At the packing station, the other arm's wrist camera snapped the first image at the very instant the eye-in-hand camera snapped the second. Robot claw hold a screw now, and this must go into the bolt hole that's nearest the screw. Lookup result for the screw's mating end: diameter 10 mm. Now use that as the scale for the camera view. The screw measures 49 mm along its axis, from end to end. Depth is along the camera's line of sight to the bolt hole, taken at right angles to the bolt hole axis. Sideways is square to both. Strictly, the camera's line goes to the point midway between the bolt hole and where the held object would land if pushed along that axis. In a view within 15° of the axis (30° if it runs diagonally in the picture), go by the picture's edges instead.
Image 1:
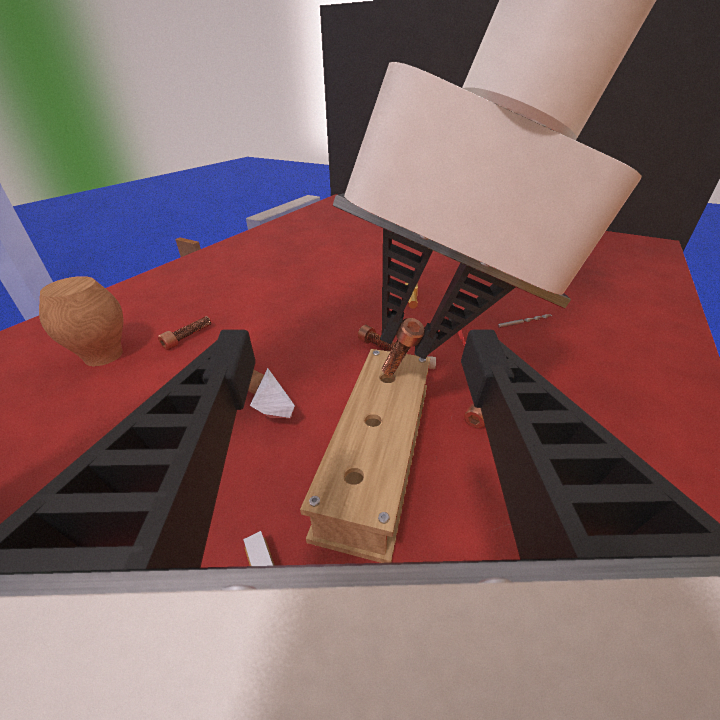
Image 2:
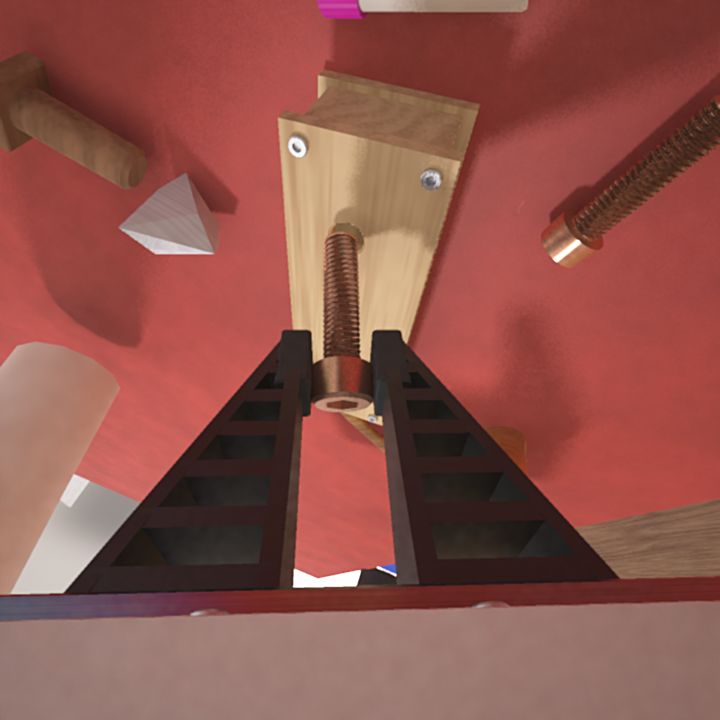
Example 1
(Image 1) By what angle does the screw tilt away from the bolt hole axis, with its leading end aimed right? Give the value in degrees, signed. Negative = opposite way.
-17
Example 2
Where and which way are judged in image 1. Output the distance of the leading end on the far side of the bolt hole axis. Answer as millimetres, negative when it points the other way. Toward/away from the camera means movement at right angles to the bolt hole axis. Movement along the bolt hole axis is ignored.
2.6
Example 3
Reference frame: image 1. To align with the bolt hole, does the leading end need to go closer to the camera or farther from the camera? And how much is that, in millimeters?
Closer, 2.6 mm
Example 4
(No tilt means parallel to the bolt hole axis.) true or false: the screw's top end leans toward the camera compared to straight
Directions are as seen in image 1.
true
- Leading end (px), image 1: (388, 370)
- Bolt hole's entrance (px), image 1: (387, 377)
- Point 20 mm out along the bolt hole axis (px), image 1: (388, 354)
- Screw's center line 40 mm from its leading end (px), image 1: (408, 335)
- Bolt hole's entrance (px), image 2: (346, 239)
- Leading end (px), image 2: (340, 241)
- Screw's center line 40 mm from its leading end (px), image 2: (342, 370)
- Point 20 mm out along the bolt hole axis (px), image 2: (322, 283)
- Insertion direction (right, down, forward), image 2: [0.32, -0.76, 0.56]
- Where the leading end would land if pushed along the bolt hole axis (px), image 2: (346, 232)
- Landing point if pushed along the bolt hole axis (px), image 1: (388, 375)
